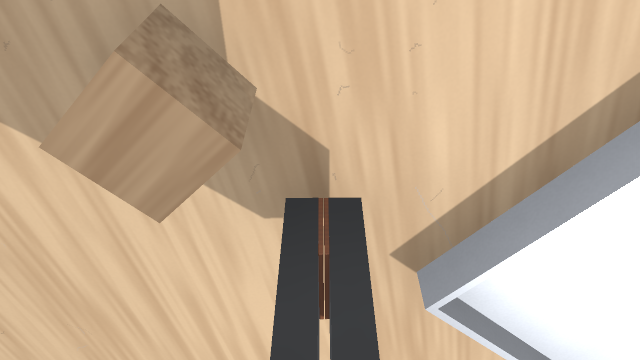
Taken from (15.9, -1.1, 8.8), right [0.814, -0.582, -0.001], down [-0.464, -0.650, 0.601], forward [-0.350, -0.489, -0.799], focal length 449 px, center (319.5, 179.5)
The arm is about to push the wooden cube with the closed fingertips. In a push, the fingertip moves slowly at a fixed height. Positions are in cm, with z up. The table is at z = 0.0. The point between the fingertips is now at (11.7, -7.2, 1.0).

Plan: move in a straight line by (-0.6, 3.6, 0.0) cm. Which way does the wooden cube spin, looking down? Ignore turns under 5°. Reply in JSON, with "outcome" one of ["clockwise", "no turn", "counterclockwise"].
{"outcome": "no turn"}

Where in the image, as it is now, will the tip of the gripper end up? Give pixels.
(197, 139)
